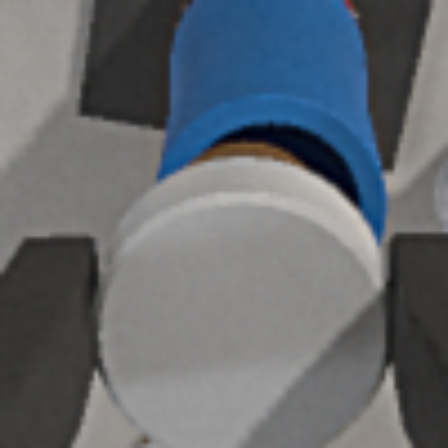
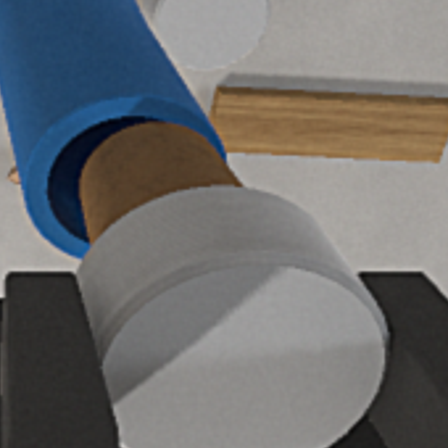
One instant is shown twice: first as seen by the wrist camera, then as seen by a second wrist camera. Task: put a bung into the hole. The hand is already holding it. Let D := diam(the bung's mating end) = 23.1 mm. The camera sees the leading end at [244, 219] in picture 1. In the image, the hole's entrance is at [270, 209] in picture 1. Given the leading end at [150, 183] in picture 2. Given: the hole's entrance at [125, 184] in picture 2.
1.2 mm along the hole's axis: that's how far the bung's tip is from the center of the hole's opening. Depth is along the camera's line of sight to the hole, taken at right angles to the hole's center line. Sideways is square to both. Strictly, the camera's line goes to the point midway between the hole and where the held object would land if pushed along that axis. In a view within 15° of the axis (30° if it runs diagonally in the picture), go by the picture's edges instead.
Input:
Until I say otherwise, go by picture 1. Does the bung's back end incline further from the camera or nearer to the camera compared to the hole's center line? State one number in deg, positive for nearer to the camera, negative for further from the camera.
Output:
0
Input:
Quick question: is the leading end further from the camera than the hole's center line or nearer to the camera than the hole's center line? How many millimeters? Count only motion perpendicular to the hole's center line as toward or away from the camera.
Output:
Further, 1.0 mm
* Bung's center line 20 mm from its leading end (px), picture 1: [243, 278]
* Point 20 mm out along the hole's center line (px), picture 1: [271, 266]
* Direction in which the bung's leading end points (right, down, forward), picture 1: [-0.01, -0.40, 0.92]
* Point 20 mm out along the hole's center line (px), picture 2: [162, 273]
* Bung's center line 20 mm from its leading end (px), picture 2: [192, 273]
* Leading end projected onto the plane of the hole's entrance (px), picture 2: [148, 179]
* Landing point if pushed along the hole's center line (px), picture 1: [244, 216]
